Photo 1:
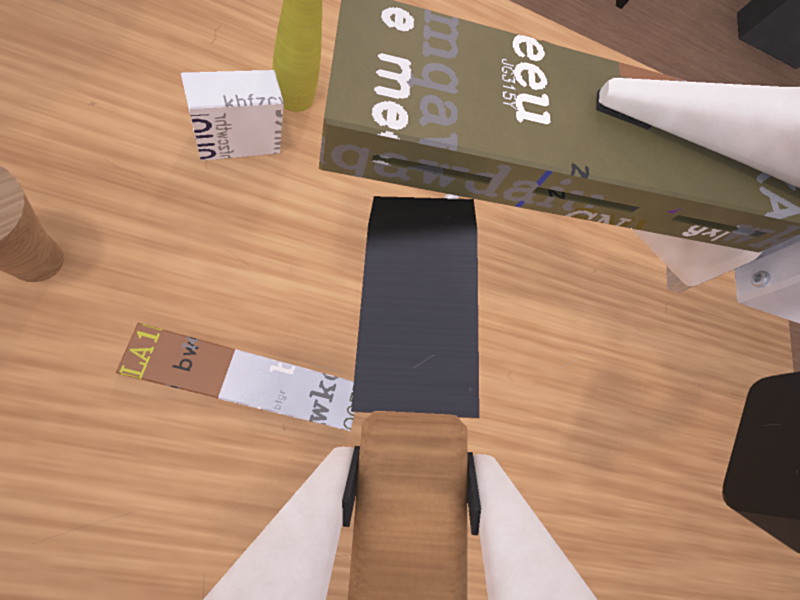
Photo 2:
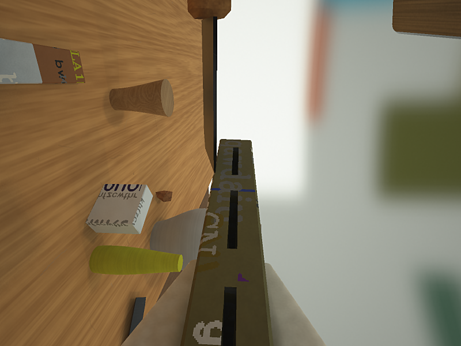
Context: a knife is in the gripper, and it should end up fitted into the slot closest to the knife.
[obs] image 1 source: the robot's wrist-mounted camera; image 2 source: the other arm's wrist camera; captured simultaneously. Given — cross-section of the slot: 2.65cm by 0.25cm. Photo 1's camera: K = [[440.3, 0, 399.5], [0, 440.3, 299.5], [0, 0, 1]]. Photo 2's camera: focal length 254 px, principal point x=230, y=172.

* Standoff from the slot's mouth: 0.1 mm
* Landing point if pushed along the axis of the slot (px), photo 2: x=209, y=159
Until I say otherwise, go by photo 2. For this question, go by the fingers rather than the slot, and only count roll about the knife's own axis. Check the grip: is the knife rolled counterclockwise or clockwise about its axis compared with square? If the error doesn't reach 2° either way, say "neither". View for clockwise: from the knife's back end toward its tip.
neither
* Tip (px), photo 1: x=423, y=198
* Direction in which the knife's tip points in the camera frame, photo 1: [0.05, -0.93, 0.36]
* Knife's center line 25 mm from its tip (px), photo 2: x=209, y=98
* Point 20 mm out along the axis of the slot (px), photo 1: x=430, y=253
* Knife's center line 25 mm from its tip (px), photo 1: x=419, y=296
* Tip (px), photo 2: x=209, y=159
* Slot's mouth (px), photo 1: x=432, y=169
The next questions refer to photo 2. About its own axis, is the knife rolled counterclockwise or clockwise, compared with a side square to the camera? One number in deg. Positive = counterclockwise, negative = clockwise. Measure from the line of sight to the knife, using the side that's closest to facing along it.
9
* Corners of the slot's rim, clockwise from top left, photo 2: x=233, y=147, x=238, y=147, x=238, y=175, x=231, y=174
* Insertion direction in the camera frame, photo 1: [0.05, -0.93, 0.36]
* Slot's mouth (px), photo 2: x=235, y=159
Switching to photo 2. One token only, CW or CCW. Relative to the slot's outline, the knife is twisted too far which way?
CCW
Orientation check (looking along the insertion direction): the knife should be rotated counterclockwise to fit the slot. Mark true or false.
False
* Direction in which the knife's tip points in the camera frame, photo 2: [-0.03, 0.88, 0.48]
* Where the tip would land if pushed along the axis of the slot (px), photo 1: x=423, y=197
